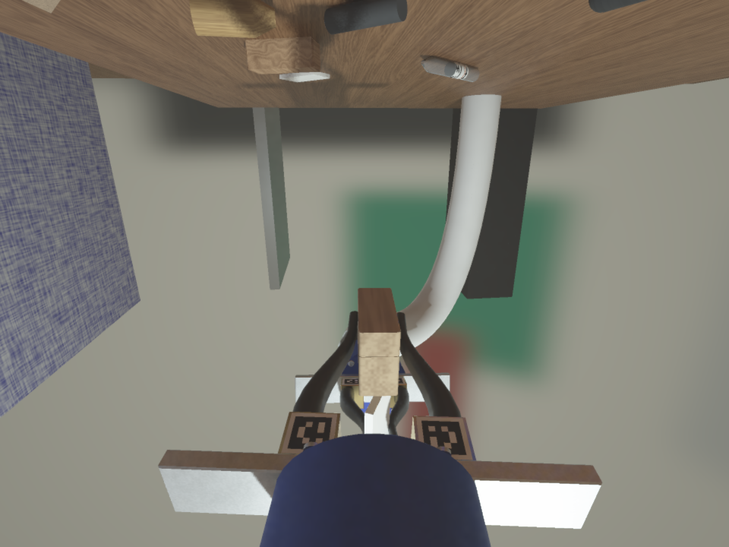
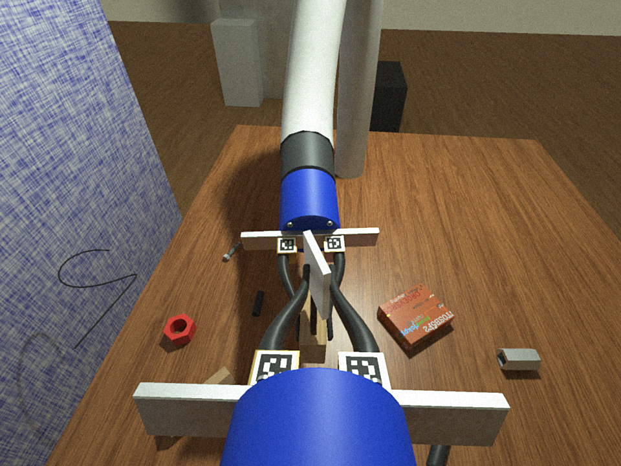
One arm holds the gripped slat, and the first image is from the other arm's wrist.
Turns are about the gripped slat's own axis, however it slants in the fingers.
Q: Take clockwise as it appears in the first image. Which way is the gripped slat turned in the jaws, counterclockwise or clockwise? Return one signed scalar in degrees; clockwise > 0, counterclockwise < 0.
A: 22.0
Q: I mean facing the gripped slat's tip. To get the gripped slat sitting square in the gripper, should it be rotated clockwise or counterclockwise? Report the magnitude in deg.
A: 22.0 deg counterclockwise
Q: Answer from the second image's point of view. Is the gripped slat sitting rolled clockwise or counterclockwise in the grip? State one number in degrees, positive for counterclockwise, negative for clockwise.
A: 22.0
